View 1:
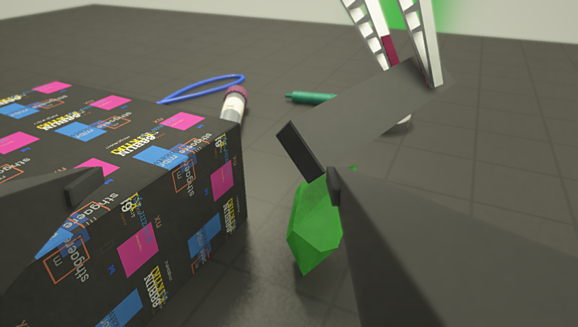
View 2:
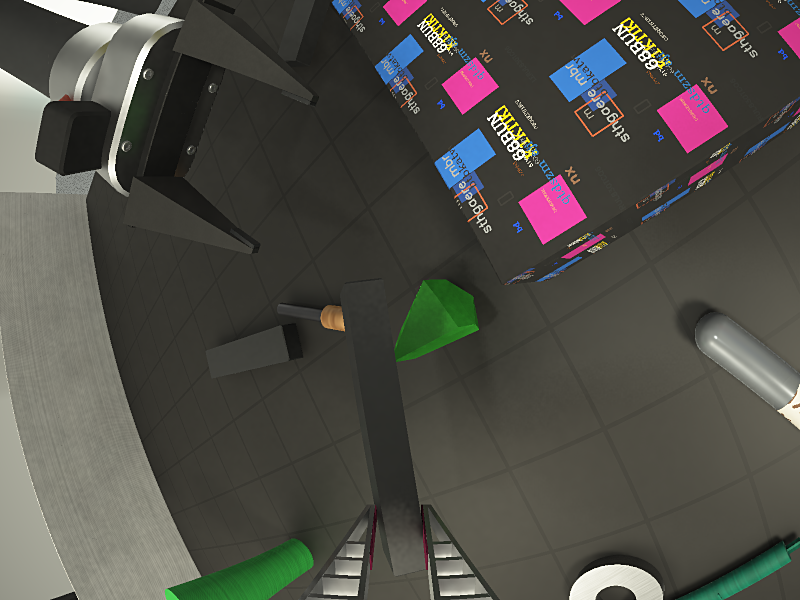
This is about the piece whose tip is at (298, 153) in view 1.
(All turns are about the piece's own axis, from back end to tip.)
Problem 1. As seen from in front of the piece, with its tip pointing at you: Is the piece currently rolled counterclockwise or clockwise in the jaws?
counterclockwise

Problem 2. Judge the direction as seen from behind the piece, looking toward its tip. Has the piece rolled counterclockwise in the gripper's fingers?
no

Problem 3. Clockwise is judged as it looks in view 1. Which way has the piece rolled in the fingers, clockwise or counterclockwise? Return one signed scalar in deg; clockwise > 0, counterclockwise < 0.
-11.9

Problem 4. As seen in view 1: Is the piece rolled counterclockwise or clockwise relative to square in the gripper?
counterclockwise
